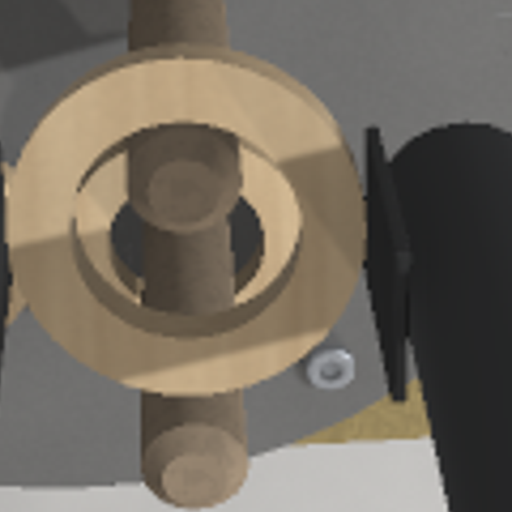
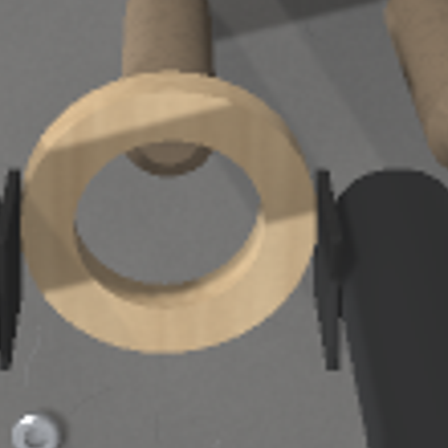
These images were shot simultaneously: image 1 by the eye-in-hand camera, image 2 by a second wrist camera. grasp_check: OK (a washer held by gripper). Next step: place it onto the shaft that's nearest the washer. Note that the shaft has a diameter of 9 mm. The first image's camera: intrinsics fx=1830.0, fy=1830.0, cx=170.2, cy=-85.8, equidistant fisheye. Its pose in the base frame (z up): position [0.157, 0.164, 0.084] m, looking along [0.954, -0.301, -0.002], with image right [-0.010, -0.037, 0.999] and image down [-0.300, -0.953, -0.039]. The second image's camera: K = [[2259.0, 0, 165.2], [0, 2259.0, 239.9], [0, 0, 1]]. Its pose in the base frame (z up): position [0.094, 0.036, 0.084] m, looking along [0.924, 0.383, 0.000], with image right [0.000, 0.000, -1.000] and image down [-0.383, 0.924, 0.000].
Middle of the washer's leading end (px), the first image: [187, 211]
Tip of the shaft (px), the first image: [184, 192]
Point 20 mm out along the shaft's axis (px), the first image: [189, 335]
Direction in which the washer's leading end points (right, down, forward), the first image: [0.06, -0.19, 0.98]
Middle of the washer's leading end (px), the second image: [166, 202]
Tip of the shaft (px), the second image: [168, 134]
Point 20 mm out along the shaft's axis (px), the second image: [168, 210]
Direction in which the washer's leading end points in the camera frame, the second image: [-0.06, -0.49, 0.87]
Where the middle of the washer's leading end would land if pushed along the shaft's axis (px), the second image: [166, 169]
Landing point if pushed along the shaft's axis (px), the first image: [185, 154]
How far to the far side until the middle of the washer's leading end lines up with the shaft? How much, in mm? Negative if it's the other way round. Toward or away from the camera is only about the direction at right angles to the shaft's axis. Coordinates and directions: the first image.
3.2
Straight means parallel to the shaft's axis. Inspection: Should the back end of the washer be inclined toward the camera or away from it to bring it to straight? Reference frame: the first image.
The back end should be inclined 9° away from the camera.
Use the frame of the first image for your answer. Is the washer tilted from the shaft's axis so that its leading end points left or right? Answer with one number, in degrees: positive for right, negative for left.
4
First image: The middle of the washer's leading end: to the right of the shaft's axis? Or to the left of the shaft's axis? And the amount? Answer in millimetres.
0.2 mm right
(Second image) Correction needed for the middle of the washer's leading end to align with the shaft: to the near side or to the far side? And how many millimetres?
3.2 mm to the near side
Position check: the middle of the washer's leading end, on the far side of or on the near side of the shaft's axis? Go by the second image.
Far side
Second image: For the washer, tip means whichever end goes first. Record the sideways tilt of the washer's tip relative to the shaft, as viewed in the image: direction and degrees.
Left, 4°
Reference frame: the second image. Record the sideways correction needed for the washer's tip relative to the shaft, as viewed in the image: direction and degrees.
Right, 4°
